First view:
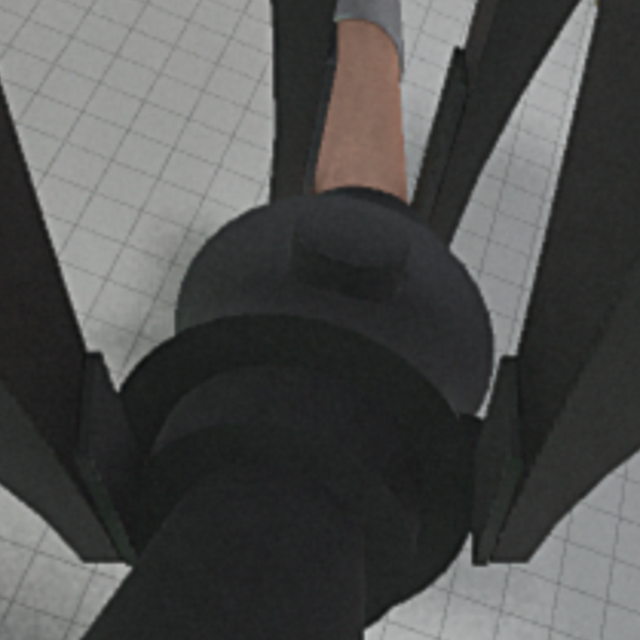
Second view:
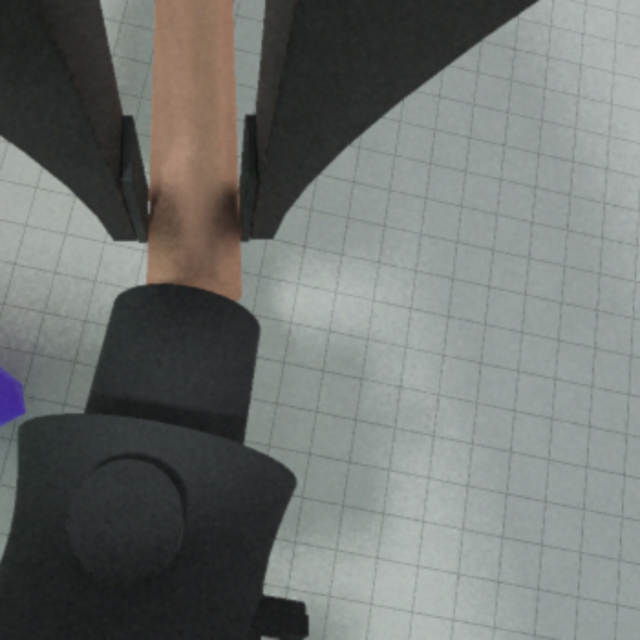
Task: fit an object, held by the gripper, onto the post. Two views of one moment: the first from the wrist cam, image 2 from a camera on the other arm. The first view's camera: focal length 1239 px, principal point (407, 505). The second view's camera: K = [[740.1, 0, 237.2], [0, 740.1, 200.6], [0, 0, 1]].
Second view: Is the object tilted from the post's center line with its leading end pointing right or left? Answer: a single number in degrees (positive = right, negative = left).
11
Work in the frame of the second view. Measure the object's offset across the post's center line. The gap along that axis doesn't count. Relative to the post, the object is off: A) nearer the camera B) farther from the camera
A
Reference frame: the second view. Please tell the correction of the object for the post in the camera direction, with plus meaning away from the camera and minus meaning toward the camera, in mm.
+7 mm
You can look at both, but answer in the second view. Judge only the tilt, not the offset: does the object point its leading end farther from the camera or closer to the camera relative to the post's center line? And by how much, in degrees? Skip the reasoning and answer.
6° farther
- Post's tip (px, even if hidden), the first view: (357, 280)
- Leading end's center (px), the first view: (360, 266)
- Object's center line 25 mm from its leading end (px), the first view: (329, 359)
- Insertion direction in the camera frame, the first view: [-0.04, -0.71, 0.70]
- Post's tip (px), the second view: (194, 295)
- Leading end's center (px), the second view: (187, 317)
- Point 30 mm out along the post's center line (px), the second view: (194, 483)
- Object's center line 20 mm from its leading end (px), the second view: (160, 445)
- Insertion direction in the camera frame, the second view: [-0.03, -0.89, 0.45]
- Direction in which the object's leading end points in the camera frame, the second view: [0.15, -0.83, 0.54]
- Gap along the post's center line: 6 mm
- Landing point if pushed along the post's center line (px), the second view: (187, 281)
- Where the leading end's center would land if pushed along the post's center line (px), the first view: (359, 241)
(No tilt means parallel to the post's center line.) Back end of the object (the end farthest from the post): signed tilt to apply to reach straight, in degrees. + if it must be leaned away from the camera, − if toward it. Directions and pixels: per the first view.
8°
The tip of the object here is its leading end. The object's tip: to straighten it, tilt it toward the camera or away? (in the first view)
Toward, by 8°.
